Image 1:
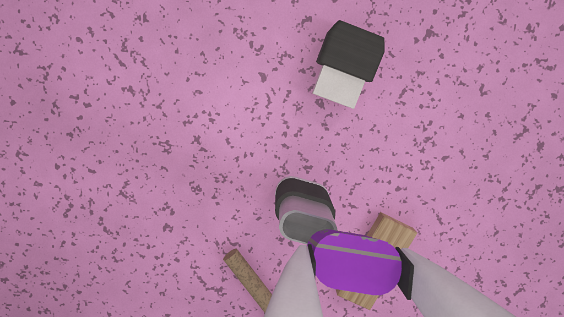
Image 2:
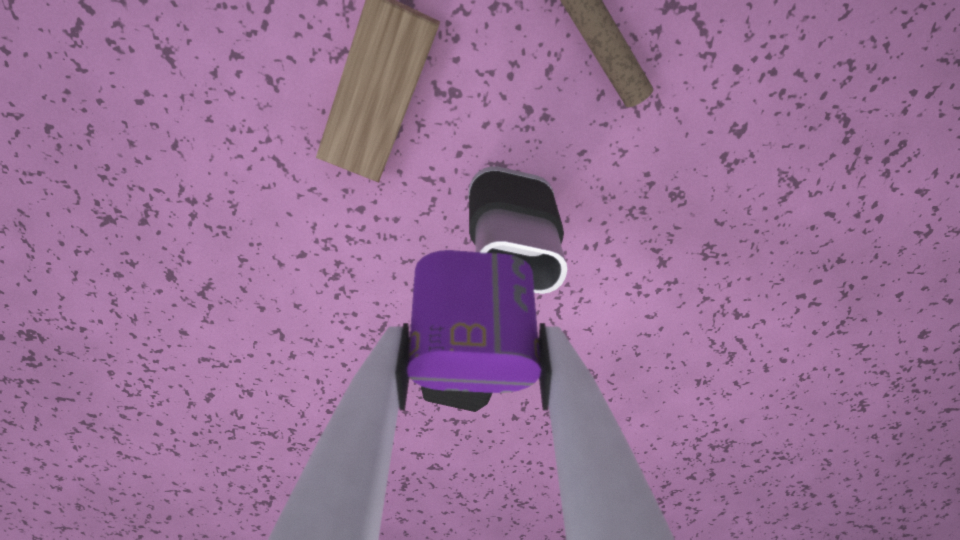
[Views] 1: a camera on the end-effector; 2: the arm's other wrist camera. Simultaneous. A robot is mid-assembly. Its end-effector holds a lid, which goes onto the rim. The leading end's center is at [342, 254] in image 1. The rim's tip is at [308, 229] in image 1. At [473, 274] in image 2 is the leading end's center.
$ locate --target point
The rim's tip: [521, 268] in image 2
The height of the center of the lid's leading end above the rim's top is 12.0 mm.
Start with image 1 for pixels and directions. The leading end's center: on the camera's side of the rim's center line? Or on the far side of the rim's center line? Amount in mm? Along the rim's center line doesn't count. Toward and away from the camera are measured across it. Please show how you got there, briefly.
Image 1: leading end at [342, 254], rim at [308, 229]
Image 2: leading end at [473, 274], rim at [521, 268]
Let g be the gap along the axis, d the offset away from image 1's camera, and s the offset to the right in image 1
s ≈ 11.3 mm
In image 1 it looks 12.7 mm out along the axis: 0.39 g + 0.92 d - 0.08 s = 12.7
In image 2 it looks -0.2 mm out along the axis: 0.53 g - 0.84 d + 0.13 s = -0.2
Solving: g = 12.1 mm, d = 9.6 mm
Final answer: Far side, 9.6 mm

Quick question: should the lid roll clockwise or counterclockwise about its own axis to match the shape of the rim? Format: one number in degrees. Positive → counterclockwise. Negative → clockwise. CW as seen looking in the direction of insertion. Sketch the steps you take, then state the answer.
Across its leading end, its midline runs from [339, 277] to [345, 231]
Matched to the rim, that would run from [336, 276] to [348, 232]
So it's rolled about 7° counterclockwise
Final answer: -7

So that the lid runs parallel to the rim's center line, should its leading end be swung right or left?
Right

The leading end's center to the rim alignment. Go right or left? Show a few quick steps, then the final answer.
Leading end at [342, 254], rim at [308, 229]
Gap along the axis ≈ 12.0 mm
Pushed straight on, it lands at [338, 242]
Its miss has a component of 25.3 px right
Scale that way ≈ 2.24 px/mm
Offset = 25.3 / 2.24 = 11.3 mm
Final answer: Left

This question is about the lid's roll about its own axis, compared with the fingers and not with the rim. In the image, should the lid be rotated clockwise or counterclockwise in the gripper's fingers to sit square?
counterclockwise

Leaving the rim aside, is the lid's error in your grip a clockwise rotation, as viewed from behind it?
Yes

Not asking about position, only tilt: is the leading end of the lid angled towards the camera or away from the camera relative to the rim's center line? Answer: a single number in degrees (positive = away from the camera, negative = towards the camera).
19

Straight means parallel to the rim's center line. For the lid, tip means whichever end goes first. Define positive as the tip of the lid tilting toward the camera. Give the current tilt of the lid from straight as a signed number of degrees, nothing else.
-19
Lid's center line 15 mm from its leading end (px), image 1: [349, 259]
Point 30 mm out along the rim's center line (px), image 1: [314, 261]
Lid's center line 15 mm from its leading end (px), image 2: [473, 322]
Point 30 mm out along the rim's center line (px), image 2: [531, 333]
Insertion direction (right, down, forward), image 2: [-0.01, -0.53, 0.85]
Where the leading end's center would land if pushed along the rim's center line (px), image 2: [473, 251]

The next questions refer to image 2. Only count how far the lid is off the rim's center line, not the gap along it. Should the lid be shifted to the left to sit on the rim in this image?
No
